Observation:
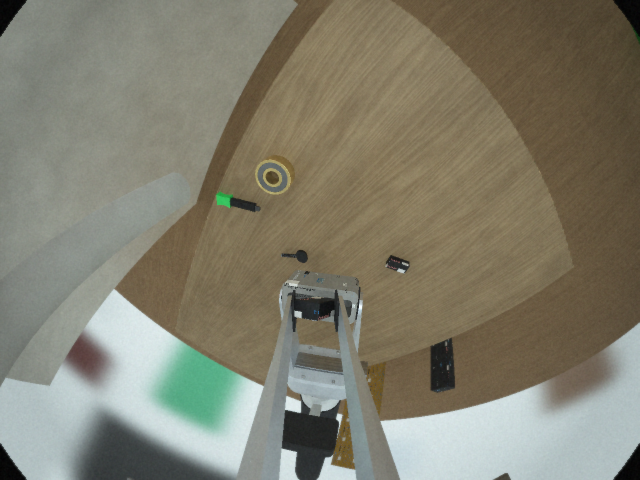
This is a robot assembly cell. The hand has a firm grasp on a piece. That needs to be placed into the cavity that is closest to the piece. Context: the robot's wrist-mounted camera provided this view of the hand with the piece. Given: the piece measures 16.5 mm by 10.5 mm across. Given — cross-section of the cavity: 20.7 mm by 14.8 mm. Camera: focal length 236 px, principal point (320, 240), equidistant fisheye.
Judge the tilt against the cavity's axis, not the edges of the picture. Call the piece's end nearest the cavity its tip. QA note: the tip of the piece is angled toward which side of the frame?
Right
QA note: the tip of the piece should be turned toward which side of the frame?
Left
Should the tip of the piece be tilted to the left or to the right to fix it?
The tip should be tilted to the left.
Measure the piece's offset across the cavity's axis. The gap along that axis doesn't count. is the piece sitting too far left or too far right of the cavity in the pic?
too far left
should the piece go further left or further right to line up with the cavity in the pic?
further right
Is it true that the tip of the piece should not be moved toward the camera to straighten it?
No
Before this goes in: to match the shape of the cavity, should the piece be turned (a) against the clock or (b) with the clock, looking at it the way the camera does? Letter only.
b
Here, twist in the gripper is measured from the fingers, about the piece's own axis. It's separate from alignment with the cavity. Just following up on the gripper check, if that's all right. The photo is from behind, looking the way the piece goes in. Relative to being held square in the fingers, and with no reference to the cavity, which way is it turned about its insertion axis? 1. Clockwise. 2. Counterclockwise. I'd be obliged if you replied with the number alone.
1
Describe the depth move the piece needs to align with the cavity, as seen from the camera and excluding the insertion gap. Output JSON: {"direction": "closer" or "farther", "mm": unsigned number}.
{"direction": "farther", "mm": 4.1}
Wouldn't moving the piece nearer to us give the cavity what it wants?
No
